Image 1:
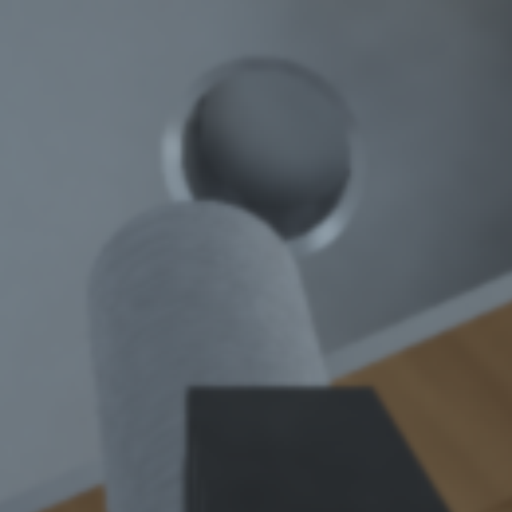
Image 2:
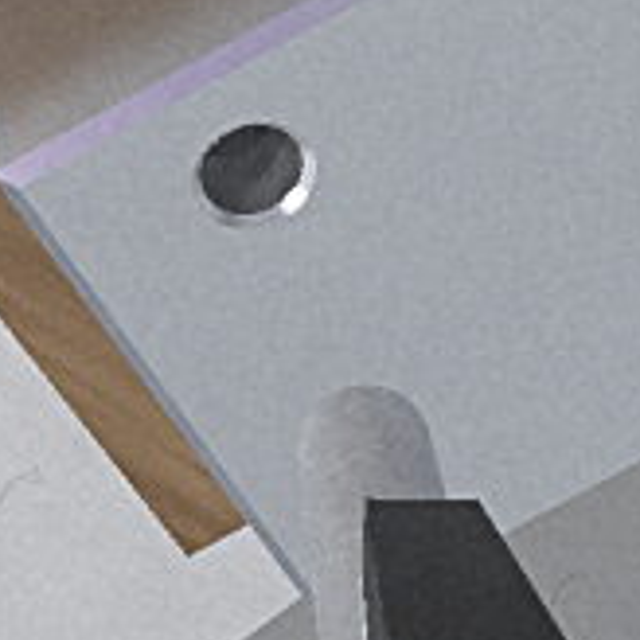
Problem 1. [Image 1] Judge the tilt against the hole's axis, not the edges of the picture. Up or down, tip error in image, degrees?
Up 16°
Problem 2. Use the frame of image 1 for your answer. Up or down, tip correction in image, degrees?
Down 16°
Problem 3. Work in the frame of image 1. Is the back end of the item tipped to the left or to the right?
right
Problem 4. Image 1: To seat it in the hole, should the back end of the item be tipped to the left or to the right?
left
